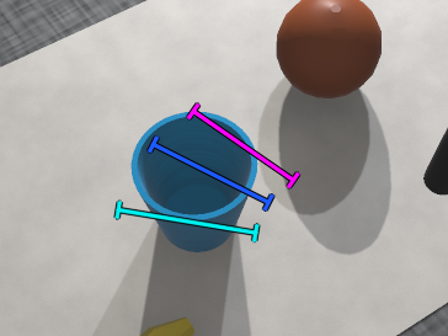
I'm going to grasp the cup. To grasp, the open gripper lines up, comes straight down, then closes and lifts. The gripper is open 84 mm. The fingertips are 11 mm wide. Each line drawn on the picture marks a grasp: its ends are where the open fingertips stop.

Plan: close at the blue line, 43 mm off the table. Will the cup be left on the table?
No.
